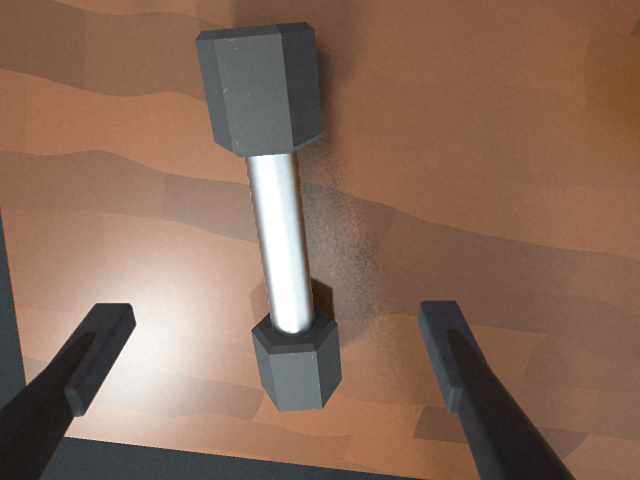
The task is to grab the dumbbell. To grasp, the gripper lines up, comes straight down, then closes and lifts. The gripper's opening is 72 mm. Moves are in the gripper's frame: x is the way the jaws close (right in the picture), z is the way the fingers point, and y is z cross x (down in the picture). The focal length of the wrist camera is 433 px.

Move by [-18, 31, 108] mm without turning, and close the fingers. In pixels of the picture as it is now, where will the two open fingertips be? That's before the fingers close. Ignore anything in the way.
[190, 235] and [331, 234]

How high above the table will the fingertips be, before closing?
16 mm

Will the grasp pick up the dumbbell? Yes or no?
Yes
